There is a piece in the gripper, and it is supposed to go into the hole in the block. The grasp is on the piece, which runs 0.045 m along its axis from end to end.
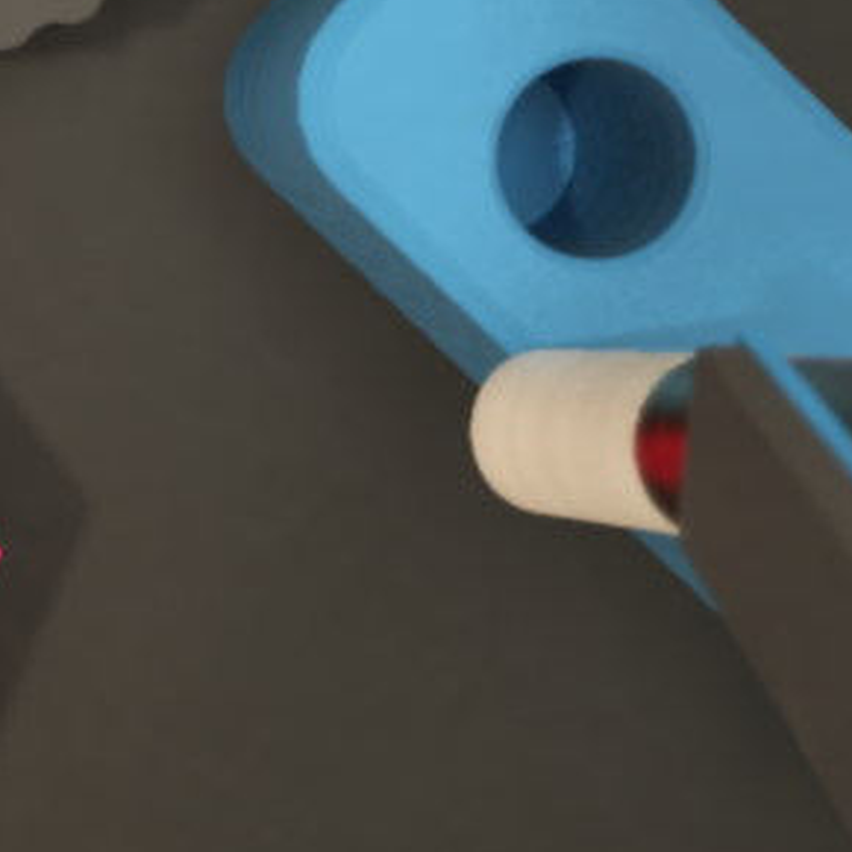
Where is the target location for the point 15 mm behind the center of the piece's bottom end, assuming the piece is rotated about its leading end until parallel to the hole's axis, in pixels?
(620, 464)
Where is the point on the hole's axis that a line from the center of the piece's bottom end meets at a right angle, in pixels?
(609, 159)
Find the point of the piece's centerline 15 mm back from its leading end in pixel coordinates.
(661, 441)
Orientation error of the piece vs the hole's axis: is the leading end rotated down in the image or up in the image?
Down
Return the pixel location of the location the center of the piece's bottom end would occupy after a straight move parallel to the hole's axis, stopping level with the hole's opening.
(534, 426)
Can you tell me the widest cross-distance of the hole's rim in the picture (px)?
204 px
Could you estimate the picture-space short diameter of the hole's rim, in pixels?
199 px
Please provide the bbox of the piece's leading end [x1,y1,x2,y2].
[472, 352, 615, 509]
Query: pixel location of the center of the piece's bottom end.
(544, 430)
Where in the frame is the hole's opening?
(599, 159)
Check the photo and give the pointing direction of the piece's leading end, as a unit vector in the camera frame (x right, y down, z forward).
[-0.22, 0.08, 0.97]
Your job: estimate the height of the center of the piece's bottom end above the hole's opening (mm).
2 mm
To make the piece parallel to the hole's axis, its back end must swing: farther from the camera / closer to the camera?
Closer
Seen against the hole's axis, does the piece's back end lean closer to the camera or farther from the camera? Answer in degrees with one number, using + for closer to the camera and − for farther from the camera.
-8
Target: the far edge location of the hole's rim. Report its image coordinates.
(696, 184)
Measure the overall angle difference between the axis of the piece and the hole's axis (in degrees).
11 degrees
